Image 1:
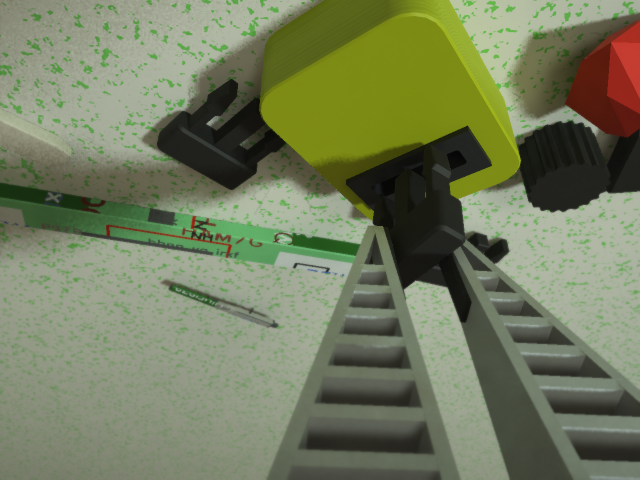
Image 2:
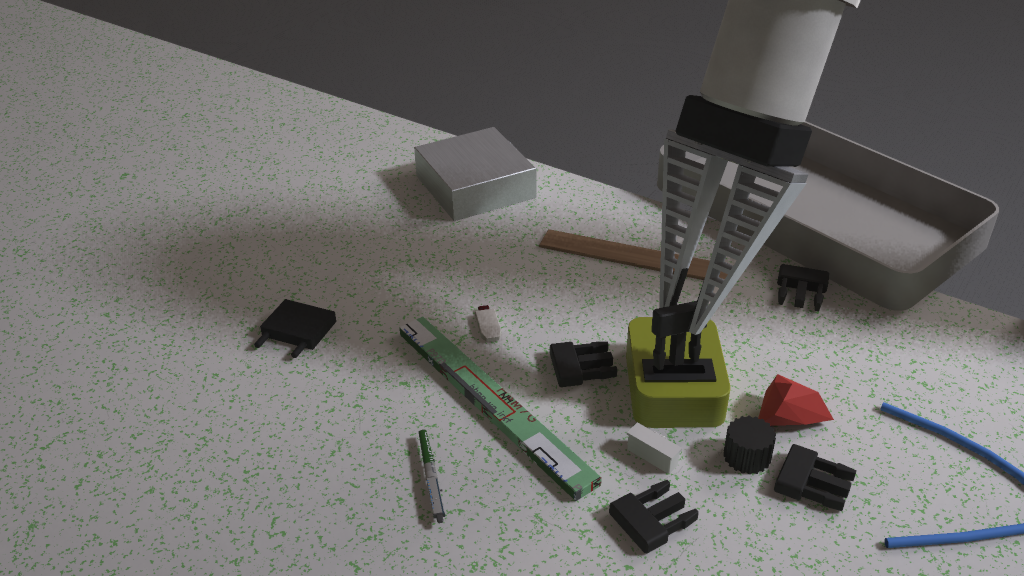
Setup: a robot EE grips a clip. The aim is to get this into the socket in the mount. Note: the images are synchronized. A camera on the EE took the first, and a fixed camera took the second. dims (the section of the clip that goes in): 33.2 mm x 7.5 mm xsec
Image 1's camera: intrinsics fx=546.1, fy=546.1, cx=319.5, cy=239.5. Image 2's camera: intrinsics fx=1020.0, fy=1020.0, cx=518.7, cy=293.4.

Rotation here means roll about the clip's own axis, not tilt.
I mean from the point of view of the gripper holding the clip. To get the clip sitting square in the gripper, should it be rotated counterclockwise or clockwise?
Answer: counterclockwise
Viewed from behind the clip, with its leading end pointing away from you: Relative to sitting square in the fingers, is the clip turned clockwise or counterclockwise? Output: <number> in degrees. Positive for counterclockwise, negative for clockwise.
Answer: -27
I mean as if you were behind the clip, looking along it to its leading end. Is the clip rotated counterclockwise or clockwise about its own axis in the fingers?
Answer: clockwise
